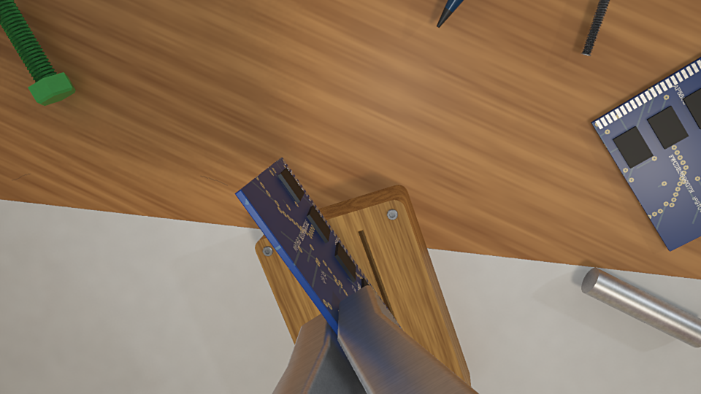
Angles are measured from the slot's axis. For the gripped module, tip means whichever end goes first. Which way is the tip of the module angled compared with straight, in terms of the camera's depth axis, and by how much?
Away from the camera, 7°
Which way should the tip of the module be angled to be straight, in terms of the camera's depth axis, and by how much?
Toward the camera, 7°
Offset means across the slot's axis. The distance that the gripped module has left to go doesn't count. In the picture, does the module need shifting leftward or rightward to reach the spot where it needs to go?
It needs shifting rightward.
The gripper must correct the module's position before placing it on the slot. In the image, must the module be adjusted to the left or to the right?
To the right
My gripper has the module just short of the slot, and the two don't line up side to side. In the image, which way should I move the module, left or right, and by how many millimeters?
Right, 19.3 mm
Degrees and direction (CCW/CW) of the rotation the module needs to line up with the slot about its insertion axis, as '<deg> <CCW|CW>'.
15 CW
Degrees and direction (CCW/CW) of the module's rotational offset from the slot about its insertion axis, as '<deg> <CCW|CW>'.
15 CCW
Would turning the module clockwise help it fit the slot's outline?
Yes.
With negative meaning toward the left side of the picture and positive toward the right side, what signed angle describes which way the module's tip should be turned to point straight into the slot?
+7°
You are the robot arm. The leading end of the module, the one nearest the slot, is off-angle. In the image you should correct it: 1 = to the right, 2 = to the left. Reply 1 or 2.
1
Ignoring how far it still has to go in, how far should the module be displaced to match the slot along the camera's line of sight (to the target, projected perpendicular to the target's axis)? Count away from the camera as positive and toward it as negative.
+39.3 mm
